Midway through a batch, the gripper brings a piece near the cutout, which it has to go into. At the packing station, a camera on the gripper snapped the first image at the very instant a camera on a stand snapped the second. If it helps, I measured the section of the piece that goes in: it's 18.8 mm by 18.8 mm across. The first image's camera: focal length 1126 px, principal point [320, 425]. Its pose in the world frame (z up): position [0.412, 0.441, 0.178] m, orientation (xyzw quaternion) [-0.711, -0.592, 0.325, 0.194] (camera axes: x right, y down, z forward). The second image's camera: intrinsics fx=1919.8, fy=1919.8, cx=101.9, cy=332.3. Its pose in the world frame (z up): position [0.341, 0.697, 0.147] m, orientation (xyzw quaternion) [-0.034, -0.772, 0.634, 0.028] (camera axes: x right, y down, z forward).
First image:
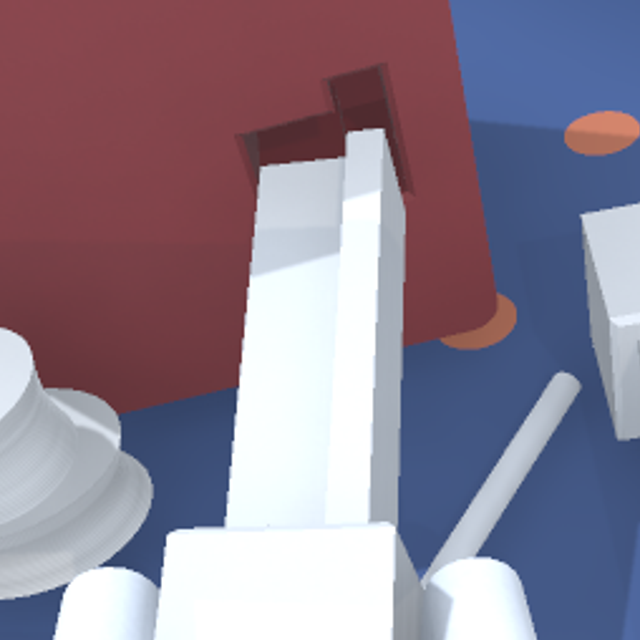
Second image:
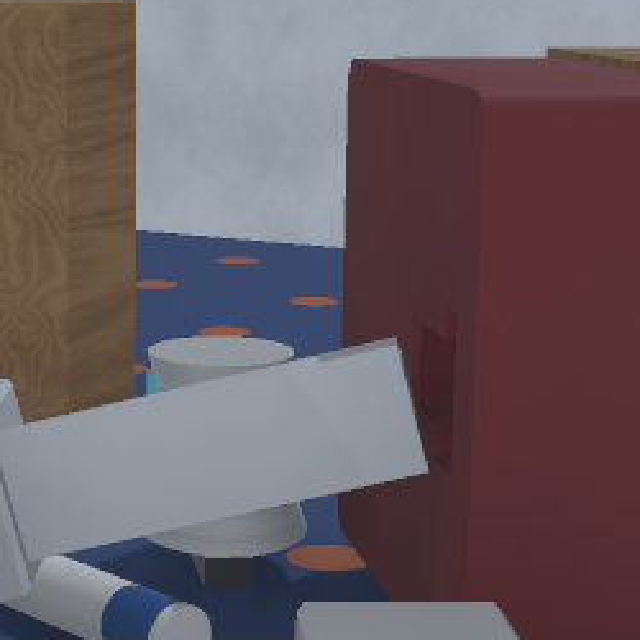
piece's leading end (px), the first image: [331, 179]
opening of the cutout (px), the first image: [324, 153]
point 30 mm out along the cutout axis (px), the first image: [345, 283]
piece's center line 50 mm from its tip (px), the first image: [311, 496]
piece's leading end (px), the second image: [410, 391]
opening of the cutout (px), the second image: [432, 375]
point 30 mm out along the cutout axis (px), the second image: [225, 379]
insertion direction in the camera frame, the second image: [1.00, -0.02, 0.09]
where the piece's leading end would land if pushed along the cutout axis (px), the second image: [432, 391]
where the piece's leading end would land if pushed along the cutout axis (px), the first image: [329, 166]

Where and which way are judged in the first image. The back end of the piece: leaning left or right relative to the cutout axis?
left

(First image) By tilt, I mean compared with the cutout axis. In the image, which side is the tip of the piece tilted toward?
Right

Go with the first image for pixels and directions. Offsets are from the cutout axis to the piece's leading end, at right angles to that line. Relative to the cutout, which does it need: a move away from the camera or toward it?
toward

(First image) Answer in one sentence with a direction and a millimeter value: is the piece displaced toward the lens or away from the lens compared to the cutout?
It is displaced 2.3 mm away from the lens.

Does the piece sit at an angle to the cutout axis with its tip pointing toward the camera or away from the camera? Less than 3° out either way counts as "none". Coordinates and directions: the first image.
toward

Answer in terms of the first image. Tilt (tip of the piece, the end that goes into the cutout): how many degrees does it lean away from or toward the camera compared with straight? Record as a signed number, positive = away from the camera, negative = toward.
-16.4°
